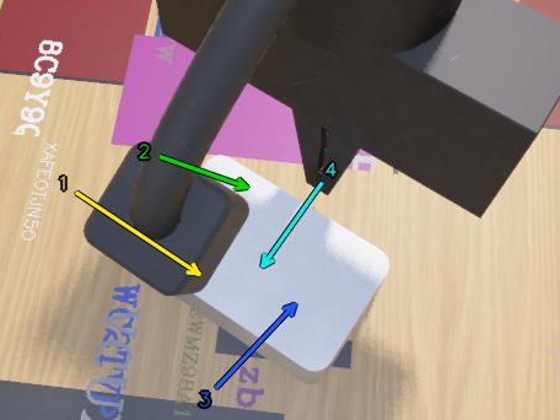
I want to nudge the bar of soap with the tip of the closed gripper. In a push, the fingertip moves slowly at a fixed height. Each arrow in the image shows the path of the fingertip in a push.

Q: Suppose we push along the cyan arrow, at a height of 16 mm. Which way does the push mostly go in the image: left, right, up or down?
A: down

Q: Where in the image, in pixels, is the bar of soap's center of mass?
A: (264, 267)

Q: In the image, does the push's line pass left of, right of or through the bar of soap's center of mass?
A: Through it

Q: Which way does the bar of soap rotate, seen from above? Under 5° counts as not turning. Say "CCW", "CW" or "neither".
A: neither
